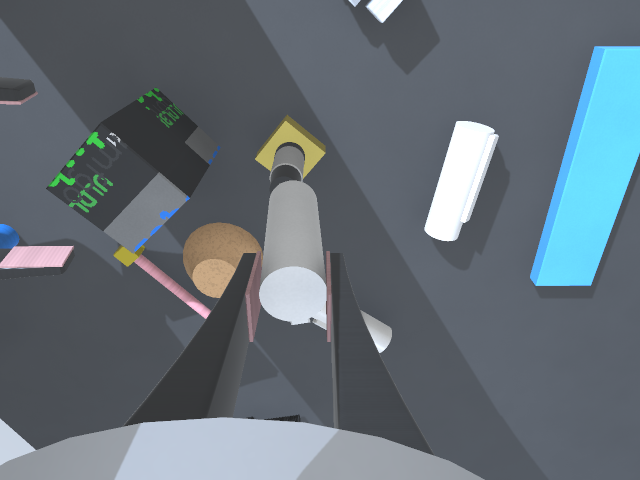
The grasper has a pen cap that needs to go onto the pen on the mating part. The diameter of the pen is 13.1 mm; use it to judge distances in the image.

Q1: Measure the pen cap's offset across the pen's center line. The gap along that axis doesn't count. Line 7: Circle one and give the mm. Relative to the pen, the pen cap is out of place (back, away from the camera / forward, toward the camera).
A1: Forward, toward the camera, 1.4 mm

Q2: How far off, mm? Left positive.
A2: -4.2 mm

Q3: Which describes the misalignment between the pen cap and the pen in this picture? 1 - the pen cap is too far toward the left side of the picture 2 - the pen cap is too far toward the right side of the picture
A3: 2

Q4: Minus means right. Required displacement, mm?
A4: 4.2 mm

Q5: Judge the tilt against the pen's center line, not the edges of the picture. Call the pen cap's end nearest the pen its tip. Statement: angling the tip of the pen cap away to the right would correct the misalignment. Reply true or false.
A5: true

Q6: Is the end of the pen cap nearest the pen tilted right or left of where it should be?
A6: left

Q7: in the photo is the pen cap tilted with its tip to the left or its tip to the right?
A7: left
